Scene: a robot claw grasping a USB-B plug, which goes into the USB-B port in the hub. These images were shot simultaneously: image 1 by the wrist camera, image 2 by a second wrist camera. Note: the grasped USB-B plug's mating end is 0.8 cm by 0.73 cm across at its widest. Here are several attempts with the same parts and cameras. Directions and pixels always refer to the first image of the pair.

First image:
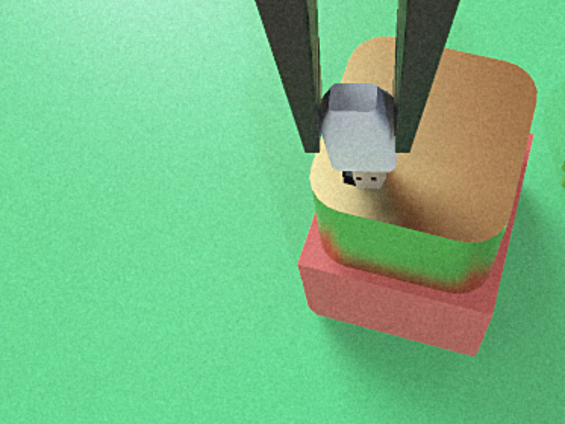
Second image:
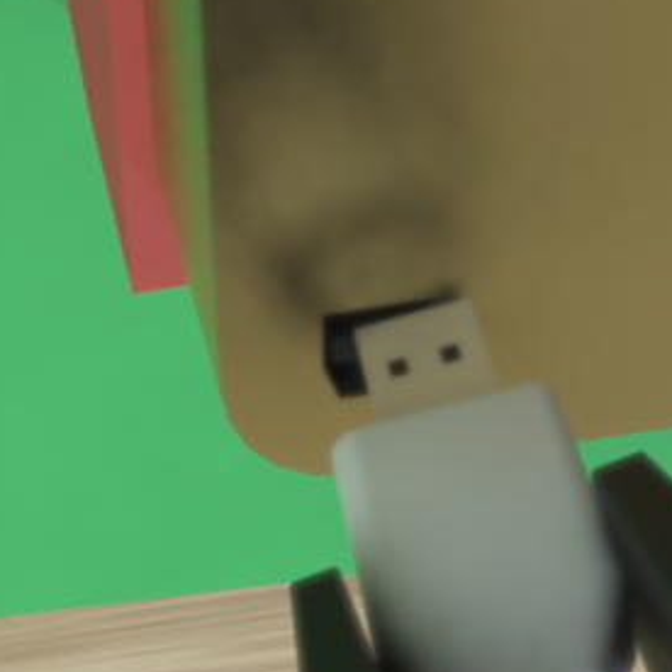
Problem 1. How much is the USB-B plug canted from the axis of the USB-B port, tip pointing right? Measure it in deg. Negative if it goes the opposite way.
5

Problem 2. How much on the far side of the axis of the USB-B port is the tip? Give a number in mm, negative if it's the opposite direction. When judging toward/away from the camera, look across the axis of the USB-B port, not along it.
-1.0

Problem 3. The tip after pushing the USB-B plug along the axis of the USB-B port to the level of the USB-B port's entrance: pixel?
(369, 176)

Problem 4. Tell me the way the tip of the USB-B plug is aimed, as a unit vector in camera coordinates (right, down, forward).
[0.11, 0.37, 0.92]

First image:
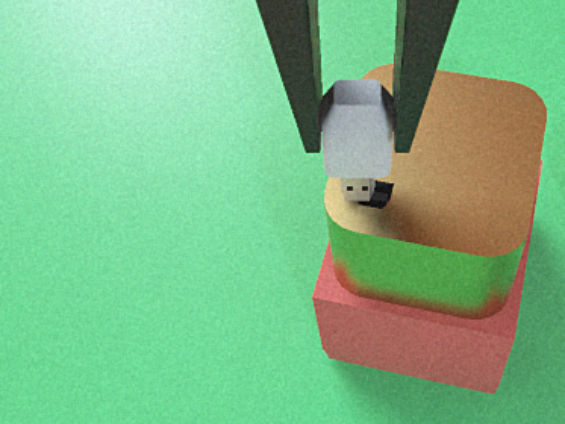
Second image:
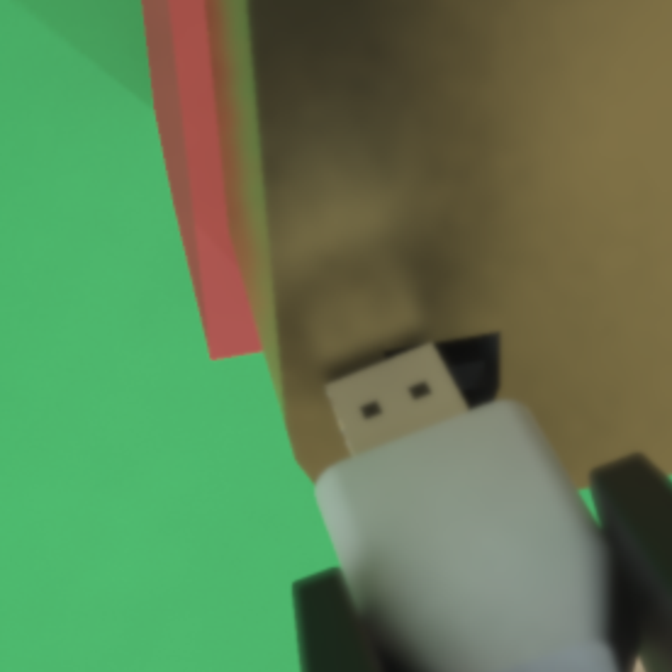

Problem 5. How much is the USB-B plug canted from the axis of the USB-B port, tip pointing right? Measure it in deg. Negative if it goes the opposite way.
-2

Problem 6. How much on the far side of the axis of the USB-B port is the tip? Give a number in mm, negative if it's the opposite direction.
1.1

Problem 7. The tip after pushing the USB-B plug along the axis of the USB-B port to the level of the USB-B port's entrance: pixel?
(357, 190)

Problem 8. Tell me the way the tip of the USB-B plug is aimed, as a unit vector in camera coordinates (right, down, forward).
[0.00, 0.49, 0.87]

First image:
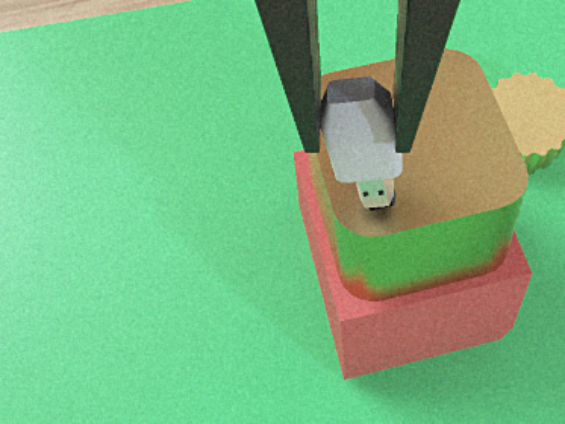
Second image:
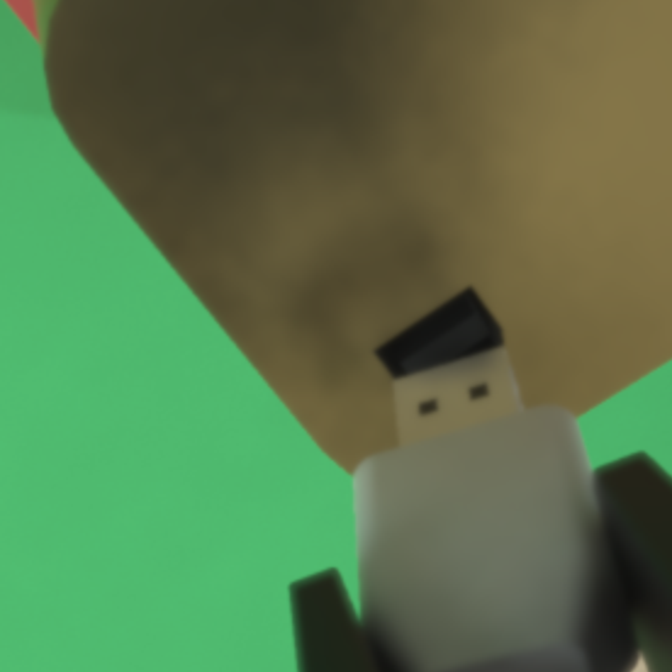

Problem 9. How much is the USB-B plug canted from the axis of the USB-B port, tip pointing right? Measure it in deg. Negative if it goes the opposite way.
8

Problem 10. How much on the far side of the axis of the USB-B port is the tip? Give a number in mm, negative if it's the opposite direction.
-2.3

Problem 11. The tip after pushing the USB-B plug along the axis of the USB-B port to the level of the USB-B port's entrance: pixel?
(377, 203)

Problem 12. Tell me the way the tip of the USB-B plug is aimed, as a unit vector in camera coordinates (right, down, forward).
[0.17, 0.55, 0.82]

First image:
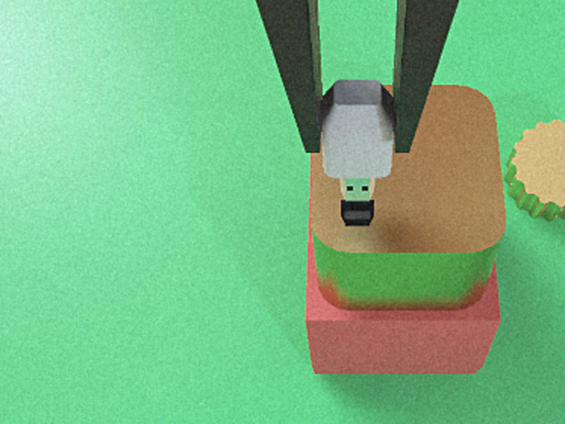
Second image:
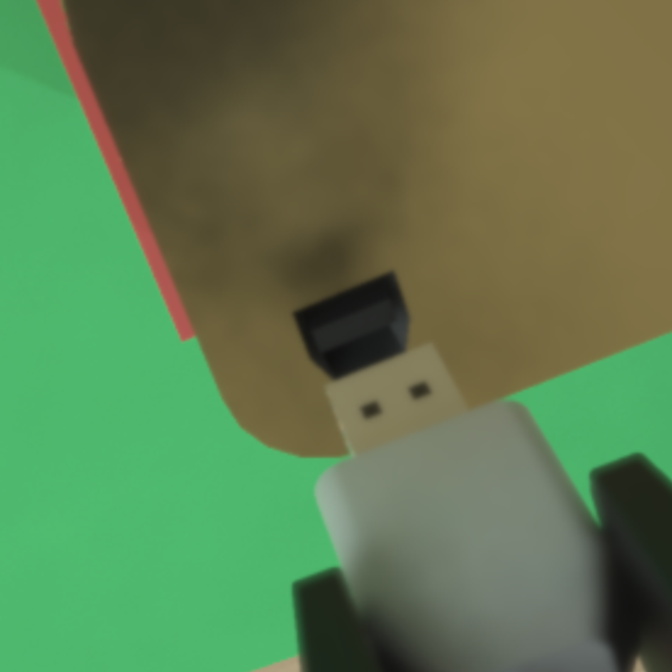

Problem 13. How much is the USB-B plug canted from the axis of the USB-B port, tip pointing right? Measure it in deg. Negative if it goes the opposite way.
0

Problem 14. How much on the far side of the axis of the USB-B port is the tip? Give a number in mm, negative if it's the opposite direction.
0.0

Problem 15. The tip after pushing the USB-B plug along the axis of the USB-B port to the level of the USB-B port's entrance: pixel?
(357, 213)

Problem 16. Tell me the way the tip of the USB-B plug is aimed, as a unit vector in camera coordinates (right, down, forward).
[0.00, 0.49, 0.87]

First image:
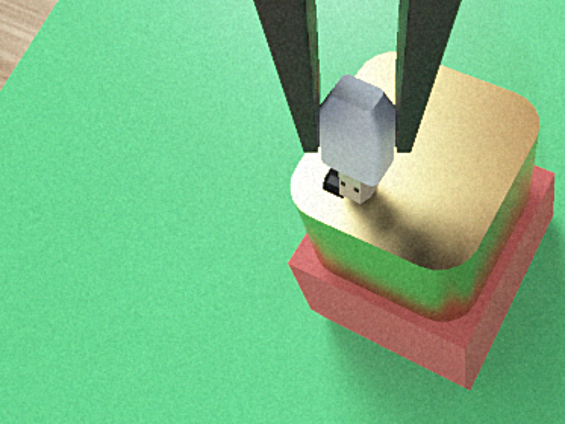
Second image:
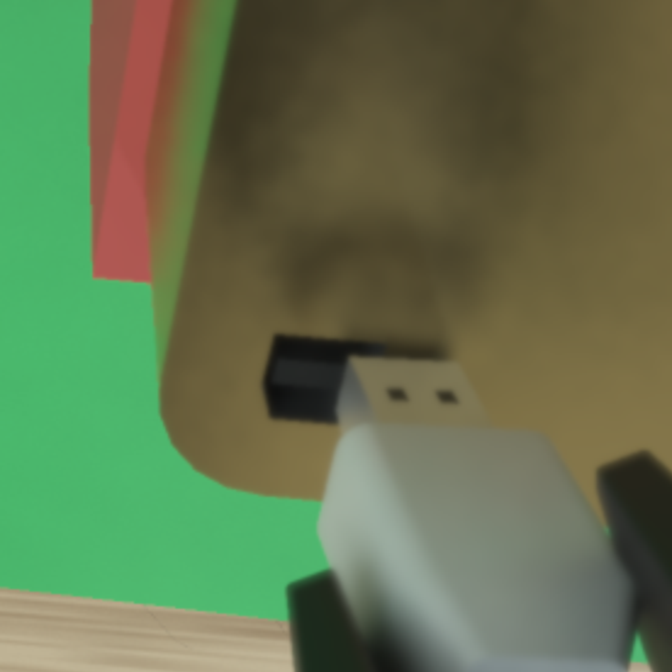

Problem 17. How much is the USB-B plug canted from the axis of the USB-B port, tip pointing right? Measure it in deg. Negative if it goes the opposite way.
-7

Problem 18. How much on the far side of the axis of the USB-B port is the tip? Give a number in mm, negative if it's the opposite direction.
-3.8

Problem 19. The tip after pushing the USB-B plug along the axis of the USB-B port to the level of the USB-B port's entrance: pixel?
(358, 191)

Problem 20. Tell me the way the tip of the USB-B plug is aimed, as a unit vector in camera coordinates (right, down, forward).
[0.00, 0.49, 0.87]
